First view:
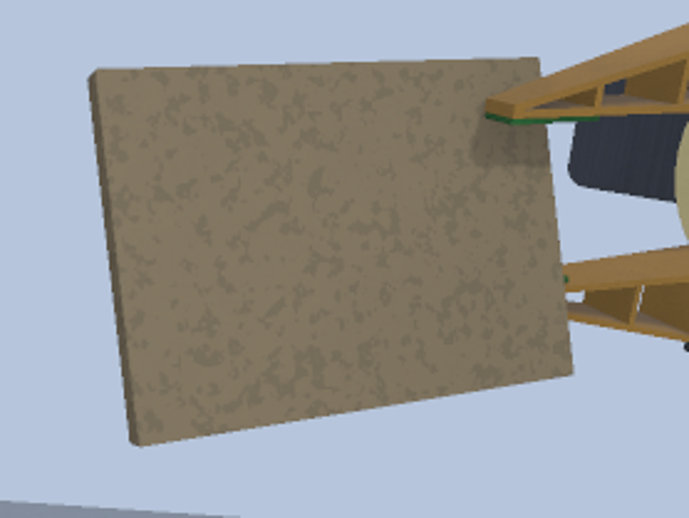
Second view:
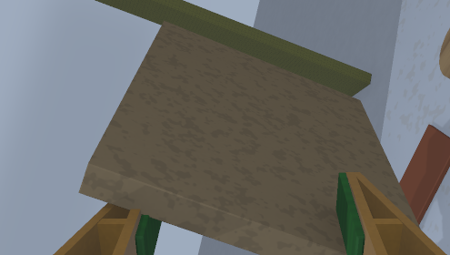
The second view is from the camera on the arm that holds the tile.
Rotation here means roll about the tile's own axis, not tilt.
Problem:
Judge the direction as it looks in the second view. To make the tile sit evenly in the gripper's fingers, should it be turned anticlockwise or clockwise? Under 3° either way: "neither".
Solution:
anticlockwise
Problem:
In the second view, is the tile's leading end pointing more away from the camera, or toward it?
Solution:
away
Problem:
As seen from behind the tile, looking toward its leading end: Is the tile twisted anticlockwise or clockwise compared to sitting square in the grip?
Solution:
clockwise
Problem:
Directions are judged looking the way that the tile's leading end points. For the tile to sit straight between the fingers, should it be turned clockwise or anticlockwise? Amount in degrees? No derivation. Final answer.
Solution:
23° anticlockwise
